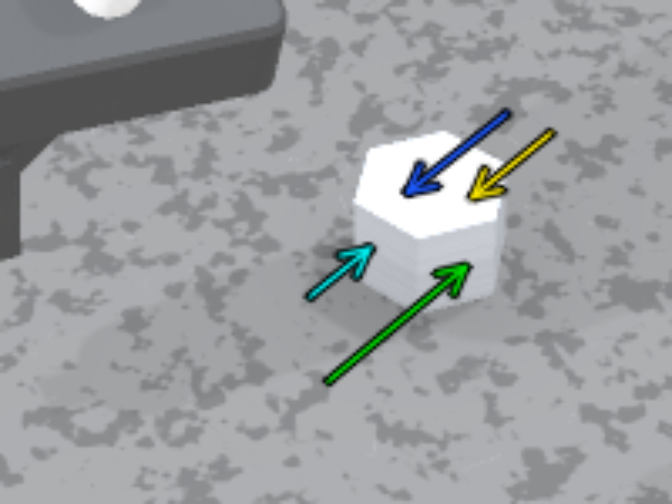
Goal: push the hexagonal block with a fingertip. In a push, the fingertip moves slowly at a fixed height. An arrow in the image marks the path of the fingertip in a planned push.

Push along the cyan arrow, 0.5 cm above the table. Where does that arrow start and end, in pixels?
From (309, 296) to (369, 249)

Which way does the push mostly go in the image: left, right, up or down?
right

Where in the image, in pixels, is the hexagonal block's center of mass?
(430, 221)

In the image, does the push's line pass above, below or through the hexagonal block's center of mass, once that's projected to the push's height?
Above it

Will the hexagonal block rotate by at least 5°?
Yes.
